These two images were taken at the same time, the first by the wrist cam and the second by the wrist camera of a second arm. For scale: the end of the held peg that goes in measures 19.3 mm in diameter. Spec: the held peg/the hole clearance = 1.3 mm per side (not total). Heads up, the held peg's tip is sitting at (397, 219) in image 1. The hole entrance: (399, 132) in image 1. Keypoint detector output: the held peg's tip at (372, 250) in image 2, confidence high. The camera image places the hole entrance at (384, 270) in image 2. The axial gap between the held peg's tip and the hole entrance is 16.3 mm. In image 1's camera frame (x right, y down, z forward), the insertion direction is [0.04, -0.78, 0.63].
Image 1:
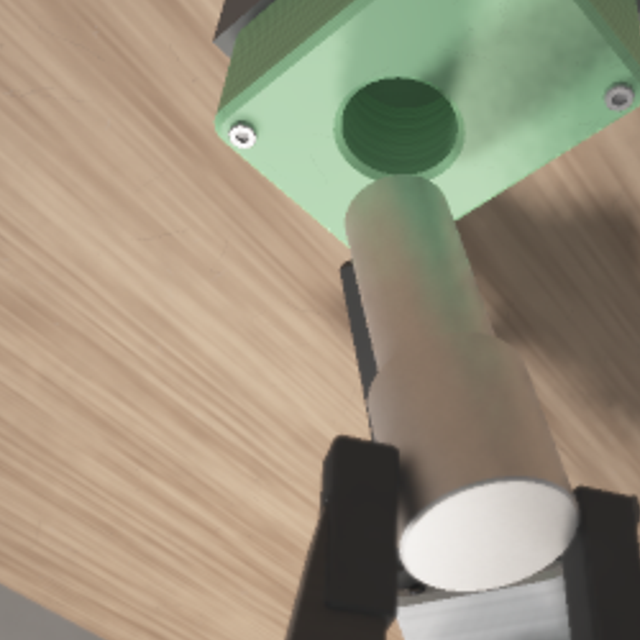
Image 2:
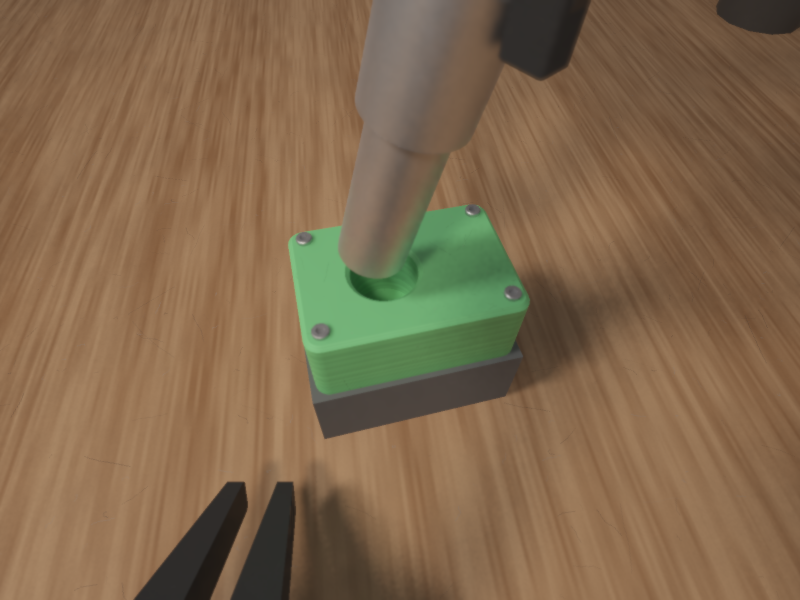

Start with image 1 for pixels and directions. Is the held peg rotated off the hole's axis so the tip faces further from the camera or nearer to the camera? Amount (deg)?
Further, 5.3 degrees
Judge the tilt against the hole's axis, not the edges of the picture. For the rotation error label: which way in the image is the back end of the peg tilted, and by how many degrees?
Right, 12.7°
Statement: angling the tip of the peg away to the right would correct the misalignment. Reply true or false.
true
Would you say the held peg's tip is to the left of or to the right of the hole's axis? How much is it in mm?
Right, 0.9 mm
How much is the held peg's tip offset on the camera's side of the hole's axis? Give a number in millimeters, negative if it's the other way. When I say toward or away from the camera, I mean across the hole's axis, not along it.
-6.9
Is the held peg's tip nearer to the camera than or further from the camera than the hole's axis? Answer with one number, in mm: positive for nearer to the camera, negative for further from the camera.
-6.9
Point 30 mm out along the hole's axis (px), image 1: (390, 242)
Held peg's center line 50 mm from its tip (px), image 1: (455, 418)
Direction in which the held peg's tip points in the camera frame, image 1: [-0.18, -0.72, 0.67]
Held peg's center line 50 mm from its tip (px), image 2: (423, 87)
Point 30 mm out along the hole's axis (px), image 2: (382, 196)
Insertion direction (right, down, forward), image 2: [-0.02, 0.59, 0.81]
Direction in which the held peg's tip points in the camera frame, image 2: [-0.25, 0.54, 0.80]
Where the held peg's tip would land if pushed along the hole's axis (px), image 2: (374, 286)
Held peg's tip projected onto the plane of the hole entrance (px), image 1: (401, 163)
